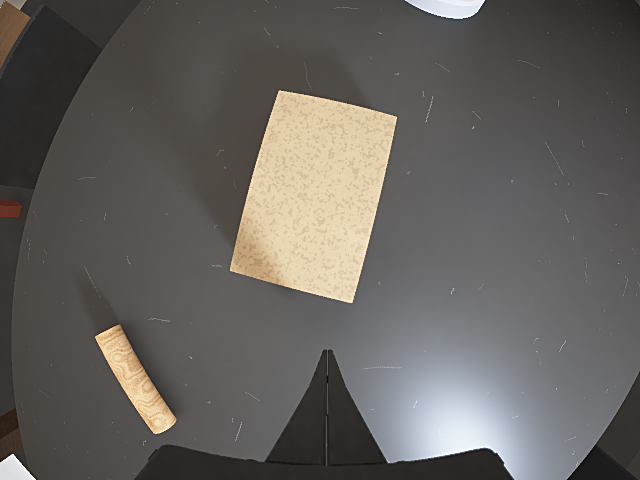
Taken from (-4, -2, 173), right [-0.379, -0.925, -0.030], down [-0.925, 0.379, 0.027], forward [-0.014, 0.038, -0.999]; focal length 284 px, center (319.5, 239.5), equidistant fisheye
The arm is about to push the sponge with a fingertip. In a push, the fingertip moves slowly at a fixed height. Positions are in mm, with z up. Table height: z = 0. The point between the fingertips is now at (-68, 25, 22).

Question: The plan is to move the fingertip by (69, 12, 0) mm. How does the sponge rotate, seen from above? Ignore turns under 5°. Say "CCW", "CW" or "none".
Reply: CW

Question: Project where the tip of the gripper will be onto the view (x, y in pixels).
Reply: (260, 249)

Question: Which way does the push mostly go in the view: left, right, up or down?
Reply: up

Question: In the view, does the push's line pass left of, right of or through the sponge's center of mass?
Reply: Left of it

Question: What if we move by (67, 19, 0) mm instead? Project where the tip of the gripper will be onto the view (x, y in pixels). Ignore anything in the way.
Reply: (250, 258)

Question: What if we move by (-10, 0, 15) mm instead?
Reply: (334, 380)
